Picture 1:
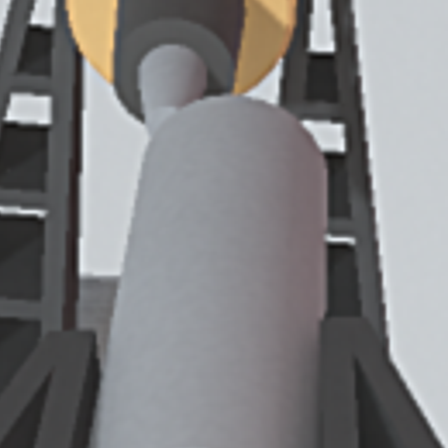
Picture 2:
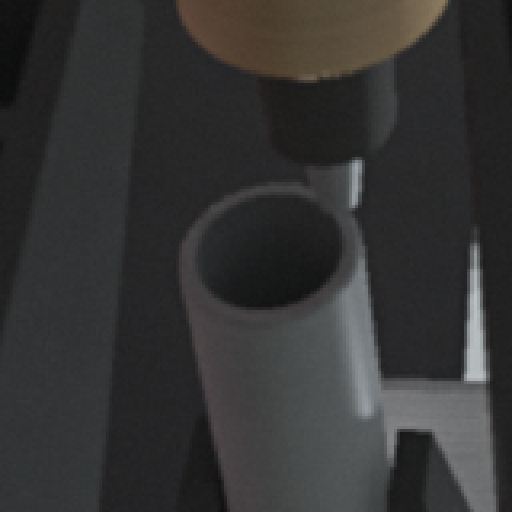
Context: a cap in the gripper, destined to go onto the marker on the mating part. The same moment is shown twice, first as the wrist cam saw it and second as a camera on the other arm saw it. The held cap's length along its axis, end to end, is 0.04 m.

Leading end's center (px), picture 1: x=234, y=177
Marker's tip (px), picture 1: x=167, y=125
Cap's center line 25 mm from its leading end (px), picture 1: x=212, y=386
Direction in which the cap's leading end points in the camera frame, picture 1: [0.02, -0.58, 0.81]
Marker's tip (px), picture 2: x=337, y=198
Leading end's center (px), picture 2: x=269, y=249
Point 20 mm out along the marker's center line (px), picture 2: x=357, y=381
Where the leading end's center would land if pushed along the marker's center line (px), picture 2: x=267, y=229
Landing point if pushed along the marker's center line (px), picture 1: x=235, y=163

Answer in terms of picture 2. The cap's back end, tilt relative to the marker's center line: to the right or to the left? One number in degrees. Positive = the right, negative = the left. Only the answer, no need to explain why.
1

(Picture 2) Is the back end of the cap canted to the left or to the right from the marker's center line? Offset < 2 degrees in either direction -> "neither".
neither

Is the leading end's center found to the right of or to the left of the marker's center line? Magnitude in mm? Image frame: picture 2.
Left, 5.1 mm

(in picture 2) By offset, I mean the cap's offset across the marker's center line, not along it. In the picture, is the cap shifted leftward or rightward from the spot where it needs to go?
It's shifted leftward.

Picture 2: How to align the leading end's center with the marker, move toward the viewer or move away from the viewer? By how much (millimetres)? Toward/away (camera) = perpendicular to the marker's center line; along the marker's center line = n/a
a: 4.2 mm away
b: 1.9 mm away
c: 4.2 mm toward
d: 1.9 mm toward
b

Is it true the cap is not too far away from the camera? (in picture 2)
Yes

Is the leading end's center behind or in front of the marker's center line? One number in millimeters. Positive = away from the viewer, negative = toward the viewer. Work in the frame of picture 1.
2.4

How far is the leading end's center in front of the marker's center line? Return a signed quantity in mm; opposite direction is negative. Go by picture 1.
-2.4
